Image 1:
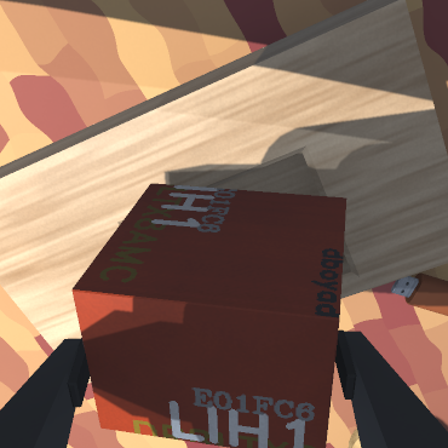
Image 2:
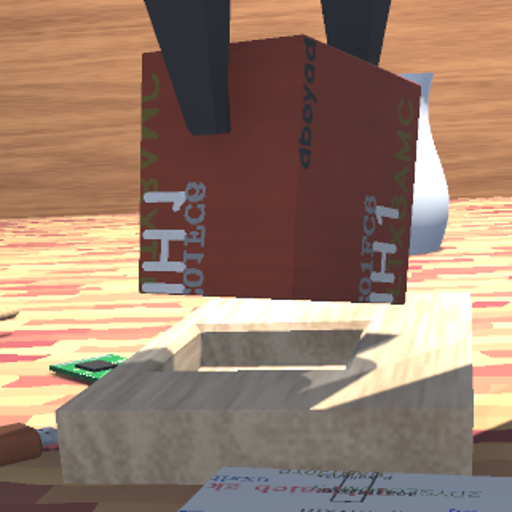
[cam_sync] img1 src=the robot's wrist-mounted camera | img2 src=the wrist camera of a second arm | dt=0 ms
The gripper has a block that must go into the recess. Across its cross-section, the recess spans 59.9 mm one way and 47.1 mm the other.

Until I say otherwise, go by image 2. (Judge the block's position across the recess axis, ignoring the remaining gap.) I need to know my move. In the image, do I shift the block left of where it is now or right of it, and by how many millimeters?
Left of it, 4.2 mm

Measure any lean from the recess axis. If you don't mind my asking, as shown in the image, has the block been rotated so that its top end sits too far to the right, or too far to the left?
Its top end sits 5.1° too far to the right.

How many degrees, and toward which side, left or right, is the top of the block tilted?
5.1 degrees, right

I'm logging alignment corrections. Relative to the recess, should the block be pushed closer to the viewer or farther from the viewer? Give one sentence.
It should be pushed farther from the viewer.

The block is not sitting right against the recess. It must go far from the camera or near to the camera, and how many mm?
Far from the camera, by 4.7 mm.

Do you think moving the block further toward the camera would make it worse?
Yes

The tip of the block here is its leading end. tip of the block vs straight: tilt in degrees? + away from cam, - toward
-8.4°

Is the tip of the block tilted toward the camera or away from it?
toward
